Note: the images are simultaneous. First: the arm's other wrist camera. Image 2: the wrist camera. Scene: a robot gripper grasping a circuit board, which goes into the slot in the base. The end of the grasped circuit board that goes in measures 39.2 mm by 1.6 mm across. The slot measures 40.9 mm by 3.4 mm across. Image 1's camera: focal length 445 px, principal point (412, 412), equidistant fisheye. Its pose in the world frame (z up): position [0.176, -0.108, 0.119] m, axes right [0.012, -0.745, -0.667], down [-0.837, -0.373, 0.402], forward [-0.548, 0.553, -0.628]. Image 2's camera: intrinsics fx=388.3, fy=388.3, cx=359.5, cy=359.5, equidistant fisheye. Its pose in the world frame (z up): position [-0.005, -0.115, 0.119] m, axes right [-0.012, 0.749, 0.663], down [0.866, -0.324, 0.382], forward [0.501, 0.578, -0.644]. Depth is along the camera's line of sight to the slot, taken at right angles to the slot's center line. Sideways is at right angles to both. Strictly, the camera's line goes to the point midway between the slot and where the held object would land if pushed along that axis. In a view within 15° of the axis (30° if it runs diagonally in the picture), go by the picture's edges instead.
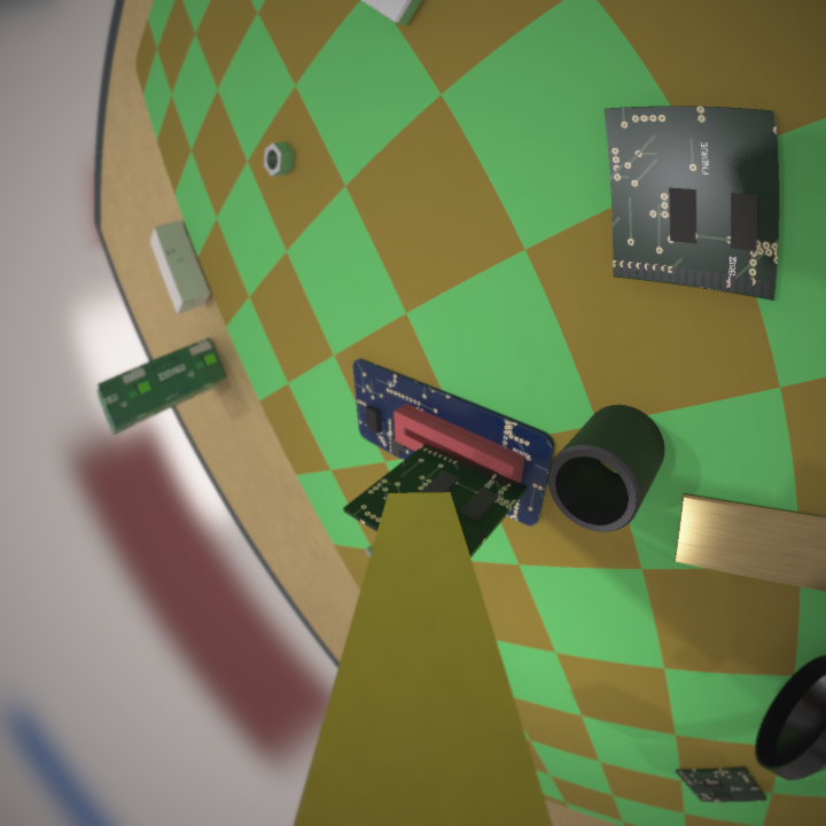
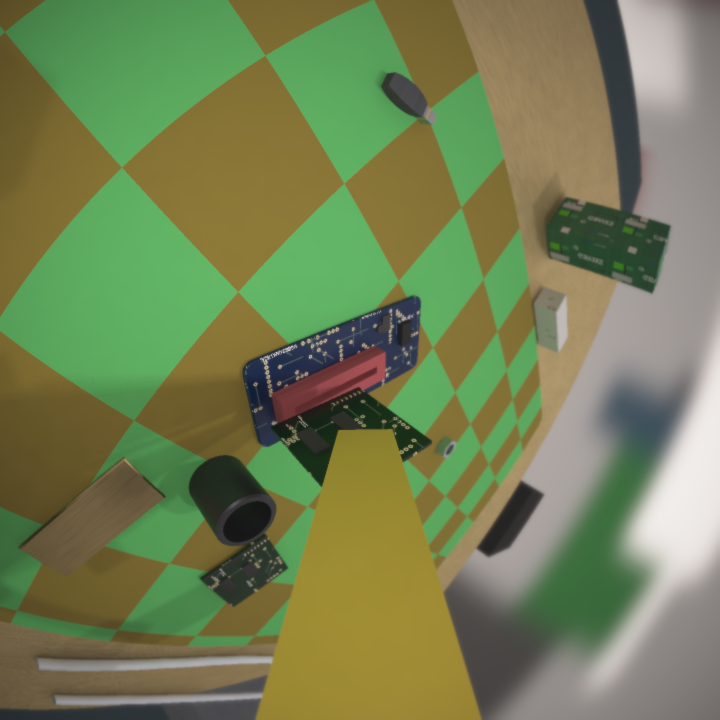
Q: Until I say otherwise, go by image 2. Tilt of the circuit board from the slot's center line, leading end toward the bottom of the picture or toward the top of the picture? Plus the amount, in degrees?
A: Up, 3°
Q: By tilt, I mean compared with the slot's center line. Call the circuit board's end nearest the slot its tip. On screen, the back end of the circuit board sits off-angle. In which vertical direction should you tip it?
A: Up
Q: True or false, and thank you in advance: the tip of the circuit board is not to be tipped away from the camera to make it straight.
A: True
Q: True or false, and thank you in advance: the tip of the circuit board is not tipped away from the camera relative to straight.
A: False
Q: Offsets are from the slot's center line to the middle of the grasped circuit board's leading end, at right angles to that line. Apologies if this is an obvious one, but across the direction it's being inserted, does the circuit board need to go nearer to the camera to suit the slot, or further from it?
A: further
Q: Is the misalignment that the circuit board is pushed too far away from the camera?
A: No
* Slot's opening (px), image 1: (448, 452)
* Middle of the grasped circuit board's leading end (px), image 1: (474, 465)
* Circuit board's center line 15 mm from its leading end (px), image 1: (448, 489)
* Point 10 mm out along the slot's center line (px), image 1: (429, 466)
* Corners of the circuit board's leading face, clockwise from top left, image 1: (426, 442), (527, 485), (527, 489), (426, 446)
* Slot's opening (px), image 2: (338, 389)
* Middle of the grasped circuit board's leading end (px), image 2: (316, 407)
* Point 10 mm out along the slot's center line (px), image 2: (355, 400)
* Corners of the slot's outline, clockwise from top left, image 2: (294, 407), (376, 366), (376, 373), (295, 415)
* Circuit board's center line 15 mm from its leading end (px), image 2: (339, 427)
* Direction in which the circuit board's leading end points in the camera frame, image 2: [-0.61, -0.40, 0.68]
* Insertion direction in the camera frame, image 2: [-0.66, -0.38, 0.64]
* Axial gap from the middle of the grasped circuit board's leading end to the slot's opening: 1.5 mm
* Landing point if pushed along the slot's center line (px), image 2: (314, 405)
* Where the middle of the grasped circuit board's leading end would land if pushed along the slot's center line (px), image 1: (477, 462)
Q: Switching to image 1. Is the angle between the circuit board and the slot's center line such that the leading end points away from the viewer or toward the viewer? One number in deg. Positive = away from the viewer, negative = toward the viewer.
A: 2
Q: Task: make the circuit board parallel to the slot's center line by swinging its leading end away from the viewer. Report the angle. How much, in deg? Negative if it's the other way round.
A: -2
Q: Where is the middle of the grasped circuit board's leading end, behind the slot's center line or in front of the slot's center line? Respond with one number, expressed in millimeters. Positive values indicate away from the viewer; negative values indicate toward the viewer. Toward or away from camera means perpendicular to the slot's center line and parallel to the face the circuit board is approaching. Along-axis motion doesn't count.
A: -8.4
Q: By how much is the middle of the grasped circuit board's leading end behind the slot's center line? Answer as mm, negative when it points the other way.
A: -8.4
